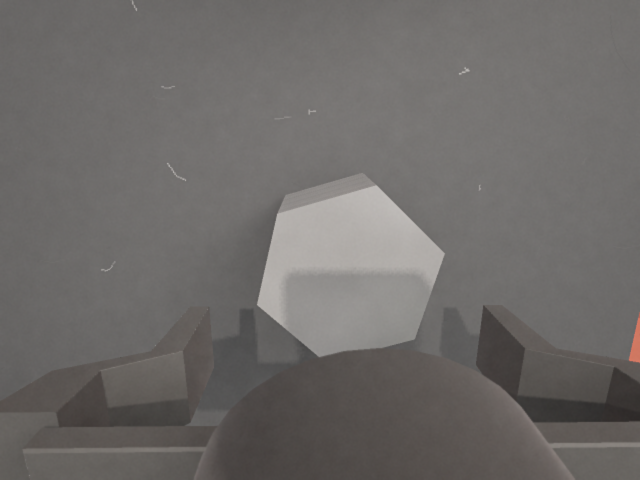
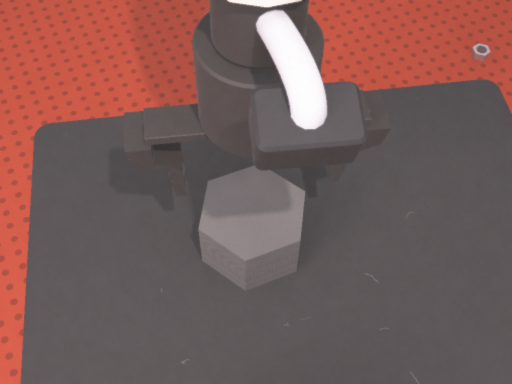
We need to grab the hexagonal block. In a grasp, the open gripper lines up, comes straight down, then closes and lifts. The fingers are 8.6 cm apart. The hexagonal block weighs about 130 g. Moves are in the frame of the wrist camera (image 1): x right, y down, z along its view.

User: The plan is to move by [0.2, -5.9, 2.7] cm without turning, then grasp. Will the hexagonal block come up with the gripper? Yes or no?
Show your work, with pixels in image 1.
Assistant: Open fingertips: [235, 169] and [456, 169]
Their height above the table: 2.4 cm
Way in: clear.
The fingers overlap it by 1.7 cm from their tips.
They meet a corner or a slope.
That's too steep for friction to hold.
Answer: No

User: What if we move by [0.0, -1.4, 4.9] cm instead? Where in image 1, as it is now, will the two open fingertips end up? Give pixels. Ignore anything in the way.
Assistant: [242, 278] and [434, 277]
